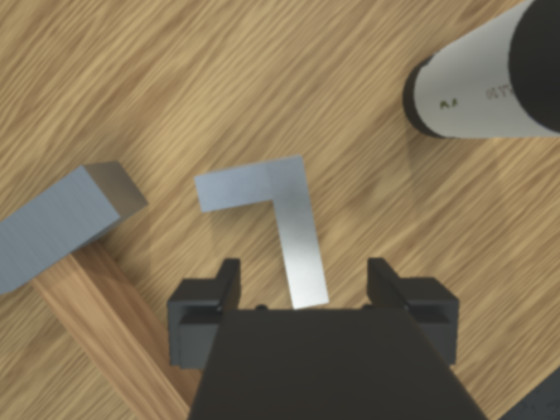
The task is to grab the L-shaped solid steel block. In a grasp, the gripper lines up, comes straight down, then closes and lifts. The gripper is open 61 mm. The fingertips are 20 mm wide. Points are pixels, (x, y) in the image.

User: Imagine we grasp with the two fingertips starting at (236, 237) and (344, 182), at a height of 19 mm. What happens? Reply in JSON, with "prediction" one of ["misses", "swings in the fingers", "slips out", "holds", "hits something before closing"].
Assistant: {"prediction": "holds"}
